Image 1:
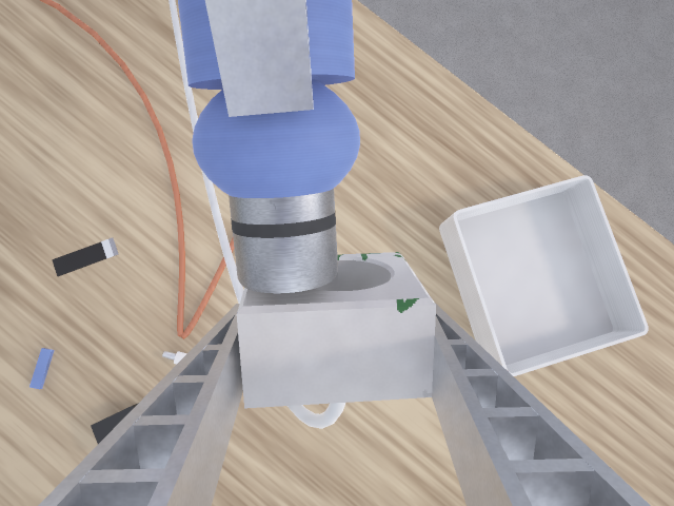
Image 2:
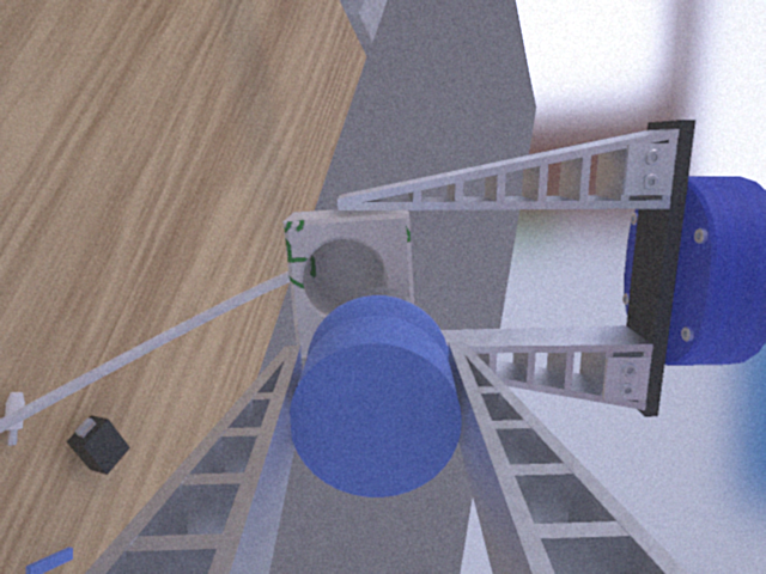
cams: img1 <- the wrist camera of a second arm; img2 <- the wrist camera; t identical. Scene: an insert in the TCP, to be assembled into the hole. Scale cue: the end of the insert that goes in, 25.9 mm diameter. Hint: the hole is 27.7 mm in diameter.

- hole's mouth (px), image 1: (342, 272)
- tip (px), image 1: (288, 277)
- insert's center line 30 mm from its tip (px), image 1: (279, 159)
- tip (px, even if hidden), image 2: (380, 323)
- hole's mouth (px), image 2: (344, 280)
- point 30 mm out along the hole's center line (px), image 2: (339, 305)
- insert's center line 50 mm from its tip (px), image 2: (376, 391)
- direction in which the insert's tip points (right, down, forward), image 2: [0.01, -0.28, 0.96]
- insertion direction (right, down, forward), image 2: [-0.02, -0.25, 0.97]
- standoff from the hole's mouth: 3.1 mm
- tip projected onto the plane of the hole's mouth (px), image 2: (380, 320)
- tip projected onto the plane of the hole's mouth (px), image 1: (289, 288)
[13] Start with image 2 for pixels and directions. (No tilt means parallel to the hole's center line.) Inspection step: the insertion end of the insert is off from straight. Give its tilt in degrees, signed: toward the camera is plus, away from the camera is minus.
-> 2°
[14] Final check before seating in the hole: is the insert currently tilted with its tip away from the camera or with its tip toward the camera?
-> It is tilted with its tip 2° toward the camera.
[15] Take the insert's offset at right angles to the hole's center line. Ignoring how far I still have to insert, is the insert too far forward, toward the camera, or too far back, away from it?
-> It's too far back.
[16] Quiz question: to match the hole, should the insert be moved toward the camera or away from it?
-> Toward it
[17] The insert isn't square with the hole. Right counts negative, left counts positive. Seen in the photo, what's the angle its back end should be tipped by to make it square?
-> -2°
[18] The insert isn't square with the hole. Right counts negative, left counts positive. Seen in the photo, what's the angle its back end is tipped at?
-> 2°
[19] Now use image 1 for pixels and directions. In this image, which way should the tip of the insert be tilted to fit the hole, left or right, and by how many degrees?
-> Left, 2 degrees
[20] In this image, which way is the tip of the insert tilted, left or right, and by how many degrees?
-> Right, 2 degrees
